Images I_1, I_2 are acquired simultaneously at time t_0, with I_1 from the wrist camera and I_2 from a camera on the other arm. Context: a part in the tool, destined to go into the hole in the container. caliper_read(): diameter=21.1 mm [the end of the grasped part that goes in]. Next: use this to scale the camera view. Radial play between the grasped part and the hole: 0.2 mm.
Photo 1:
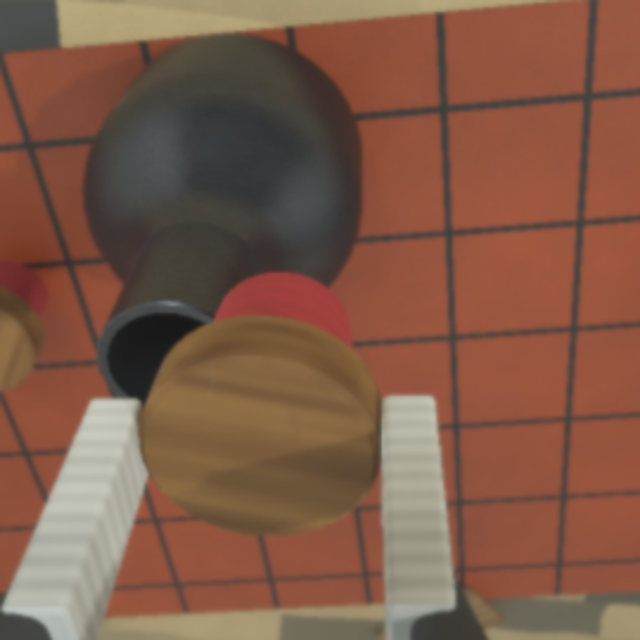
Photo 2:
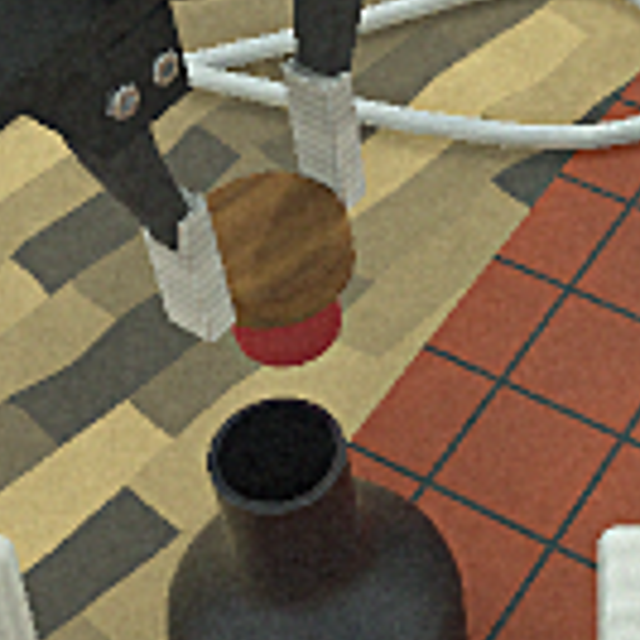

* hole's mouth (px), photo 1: x=172, y=365
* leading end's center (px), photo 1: x=283, y=330
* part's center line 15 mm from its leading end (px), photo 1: x=270, y=395
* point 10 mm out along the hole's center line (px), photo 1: x=159, y=406
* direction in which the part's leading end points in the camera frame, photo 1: [0.04, -0.53, 0.85]
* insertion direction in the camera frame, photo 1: [0.01, -0.54, 0.84]
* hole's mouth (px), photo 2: x=276, y=452
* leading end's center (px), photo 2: x=288, y=324
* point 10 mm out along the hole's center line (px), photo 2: x=268, y=419
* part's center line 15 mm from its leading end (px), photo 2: x=275, y=272
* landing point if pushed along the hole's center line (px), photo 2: x=293, y=349
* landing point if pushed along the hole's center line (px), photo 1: x=288, y=301
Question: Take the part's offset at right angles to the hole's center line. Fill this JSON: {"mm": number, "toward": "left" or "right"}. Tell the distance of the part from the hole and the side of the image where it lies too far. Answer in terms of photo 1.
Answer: {"mm": 15.4, "toward": "right"}
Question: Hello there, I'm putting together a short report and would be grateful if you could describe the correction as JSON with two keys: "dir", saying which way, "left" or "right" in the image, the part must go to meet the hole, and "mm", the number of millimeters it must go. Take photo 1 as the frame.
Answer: {"dir": "left", "mm": 15.4}
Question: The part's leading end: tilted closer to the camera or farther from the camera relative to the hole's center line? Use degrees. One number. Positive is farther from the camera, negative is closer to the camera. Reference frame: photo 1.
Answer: 0
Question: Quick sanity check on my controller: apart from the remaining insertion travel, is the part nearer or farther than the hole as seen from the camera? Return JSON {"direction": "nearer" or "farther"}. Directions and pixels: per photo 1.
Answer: {"direction": "nearer"}
